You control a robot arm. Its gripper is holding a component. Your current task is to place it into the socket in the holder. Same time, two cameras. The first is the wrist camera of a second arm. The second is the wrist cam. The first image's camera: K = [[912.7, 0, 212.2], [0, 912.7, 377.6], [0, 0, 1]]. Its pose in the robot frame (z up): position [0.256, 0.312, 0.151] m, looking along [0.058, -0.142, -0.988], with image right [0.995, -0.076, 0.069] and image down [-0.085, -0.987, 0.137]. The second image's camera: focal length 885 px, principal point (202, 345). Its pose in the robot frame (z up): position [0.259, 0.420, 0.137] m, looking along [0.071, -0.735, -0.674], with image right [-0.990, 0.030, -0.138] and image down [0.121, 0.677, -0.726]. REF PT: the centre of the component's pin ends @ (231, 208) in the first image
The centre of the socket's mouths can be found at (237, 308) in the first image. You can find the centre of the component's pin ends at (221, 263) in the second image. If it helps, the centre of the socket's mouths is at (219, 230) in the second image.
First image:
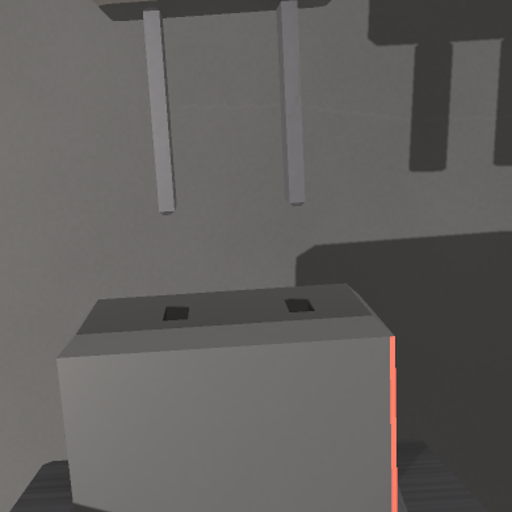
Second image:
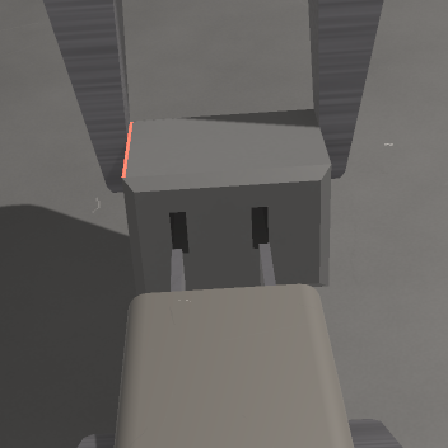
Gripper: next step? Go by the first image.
It's lined up and straight, so push it straight in.
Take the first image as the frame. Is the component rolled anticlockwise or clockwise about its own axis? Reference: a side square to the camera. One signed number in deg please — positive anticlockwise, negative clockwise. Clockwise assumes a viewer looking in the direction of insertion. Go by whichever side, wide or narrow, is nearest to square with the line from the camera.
1
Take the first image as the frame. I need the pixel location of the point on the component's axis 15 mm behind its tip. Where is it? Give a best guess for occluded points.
(222, 50)
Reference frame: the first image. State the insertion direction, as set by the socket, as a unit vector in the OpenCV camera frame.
[0.07, 0.96, 0.27]
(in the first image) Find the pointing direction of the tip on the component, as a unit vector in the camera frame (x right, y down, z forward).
[0.07, 0.96, 0.27]
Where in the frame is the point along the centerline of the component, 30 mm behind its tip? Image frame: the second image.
(229, 389)
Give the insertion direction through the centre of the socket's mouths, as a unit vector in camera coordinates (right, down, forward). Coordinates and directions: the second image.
[-0.01, -0.58, 0.82]
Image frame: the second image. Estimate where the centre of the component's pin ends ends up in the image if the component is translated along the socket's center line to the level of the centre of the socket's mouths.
(219, 230)
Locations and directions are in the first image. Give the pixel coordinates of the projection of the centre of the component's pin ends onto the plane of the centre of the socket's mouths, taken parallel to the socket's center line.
(237, 308)
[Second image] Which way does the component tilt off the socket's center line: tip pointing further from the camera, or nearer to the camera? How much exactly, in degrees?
0°
